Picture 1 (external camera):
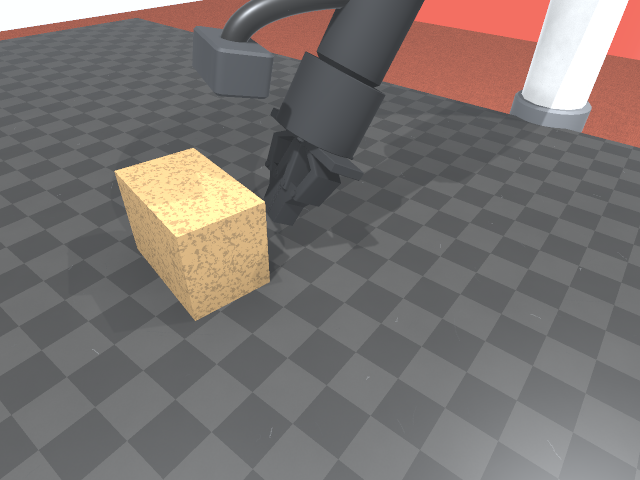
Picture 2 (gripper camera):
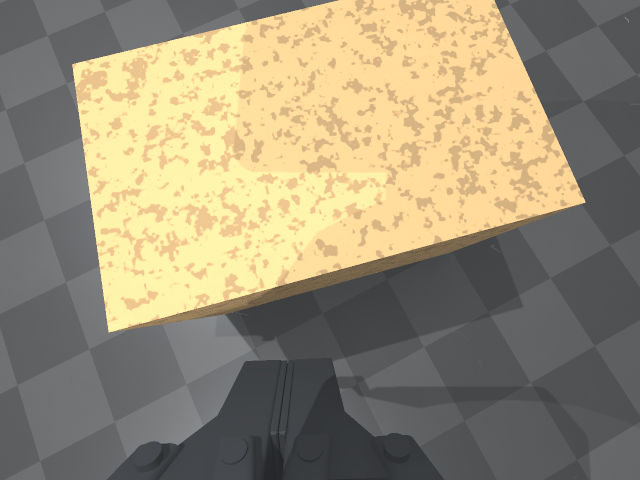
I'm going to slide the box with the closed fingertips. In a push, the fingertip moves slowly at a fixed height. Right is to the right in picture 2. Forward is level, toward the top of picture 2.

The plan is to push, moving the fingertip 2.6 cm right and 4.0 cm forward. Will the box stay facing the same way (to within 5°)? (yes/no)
no
